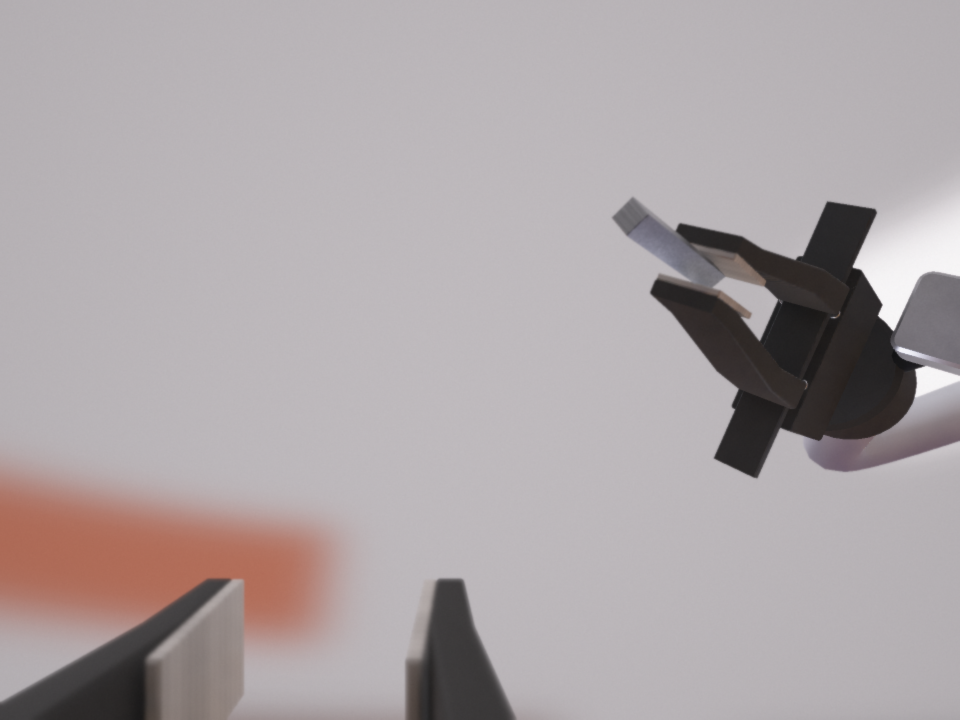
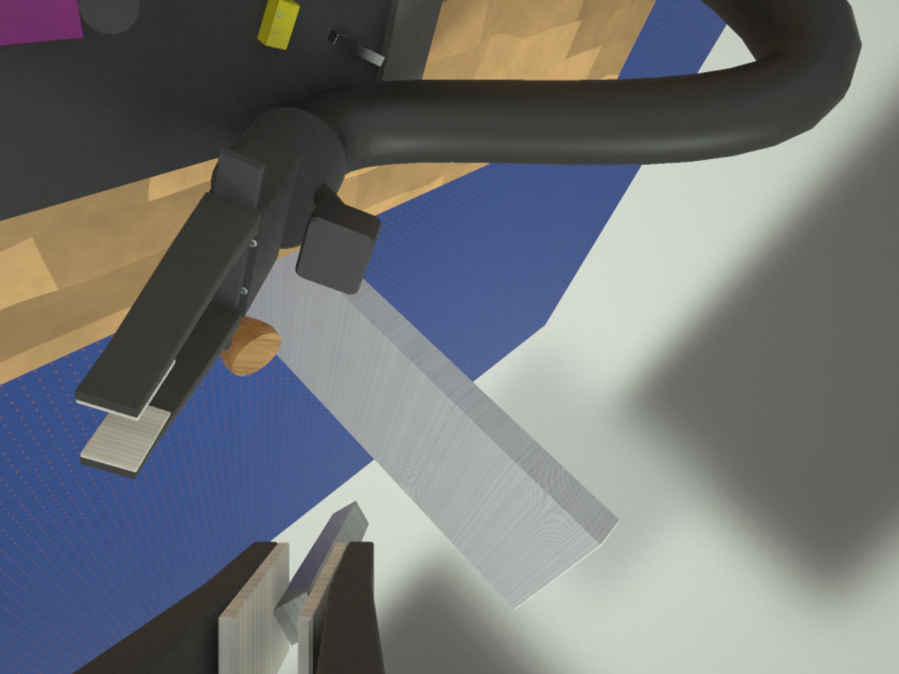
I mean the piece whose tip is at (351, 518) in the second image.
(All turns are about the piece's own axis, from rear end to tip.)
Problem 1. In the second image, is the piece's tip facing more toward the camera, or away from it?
away

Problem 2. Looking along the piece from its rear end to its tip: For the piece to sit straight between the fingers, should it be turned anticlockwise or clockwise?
clockwise
